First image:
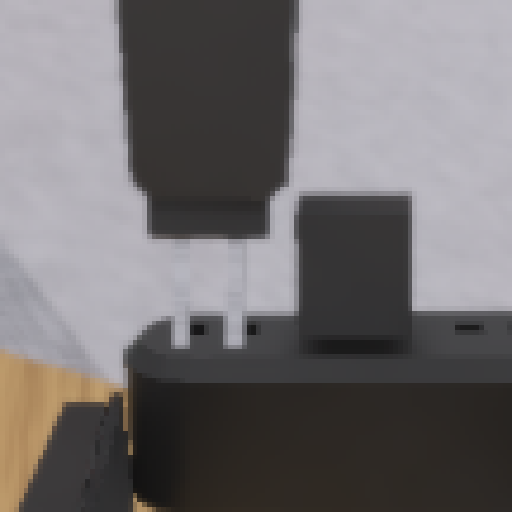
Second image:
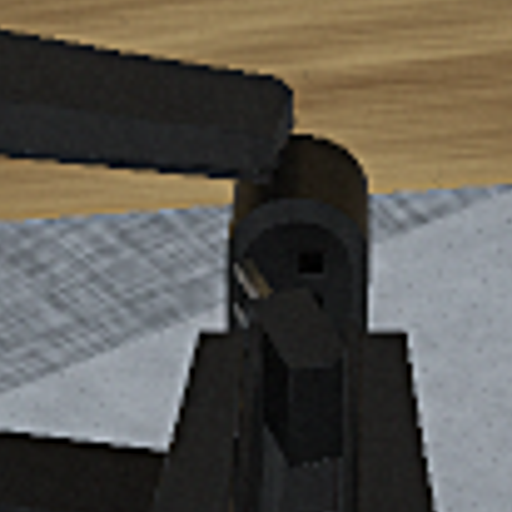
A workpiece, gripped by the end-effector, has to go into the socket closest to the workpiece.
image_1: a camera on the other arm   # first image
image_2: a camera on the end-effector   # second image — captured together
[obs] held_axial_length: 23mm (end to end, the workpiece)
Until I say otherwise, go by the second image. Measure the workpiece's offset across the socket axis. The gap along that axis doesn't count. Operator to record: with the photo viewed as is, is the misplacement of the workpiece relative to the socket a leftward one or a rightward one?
Leftward
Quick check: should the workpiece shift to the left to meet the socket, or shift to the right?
It should shift to the right.
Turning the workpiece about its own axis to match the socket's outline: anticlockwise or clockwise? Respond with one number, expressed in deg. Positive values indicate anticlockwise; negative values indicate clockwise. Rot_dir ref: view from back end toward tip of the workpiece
-2
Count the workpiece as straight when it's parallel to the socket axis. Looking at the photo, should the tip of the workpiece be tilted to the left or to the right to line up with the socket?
To the right.
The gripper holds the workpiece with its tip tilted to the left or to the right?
The tip is tilted to the left.
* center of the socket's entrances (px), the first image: (218, 328)
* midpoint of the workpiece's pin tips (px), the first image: (207, 347)
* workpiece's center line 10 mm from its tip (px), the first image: (208, 240)
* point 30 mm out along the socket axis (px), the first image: (204, 25)
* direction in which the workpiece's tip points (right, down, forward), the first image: [-0.01, 1.00, -0.01]
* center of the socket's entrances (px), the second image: (312, 285)
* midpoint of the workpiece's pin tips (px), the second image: (243, 286)
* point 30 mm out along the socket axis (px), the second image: (305, 465)
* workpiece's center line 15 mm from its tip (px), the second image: (293, 367)
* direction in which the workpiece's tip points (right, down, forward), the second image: [-0.33, -0.44, 0.83]
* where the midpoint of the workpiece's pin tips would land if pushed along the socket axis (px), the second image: (243, 282)
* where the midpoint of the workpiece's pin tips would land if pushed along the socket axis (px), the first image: (208, 356)
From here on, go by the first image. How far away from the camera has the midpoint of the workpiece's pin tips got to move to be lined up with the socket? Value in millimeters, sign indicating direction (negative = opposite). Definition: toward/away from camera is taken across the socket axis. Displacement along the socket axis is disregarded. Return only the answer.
6.9
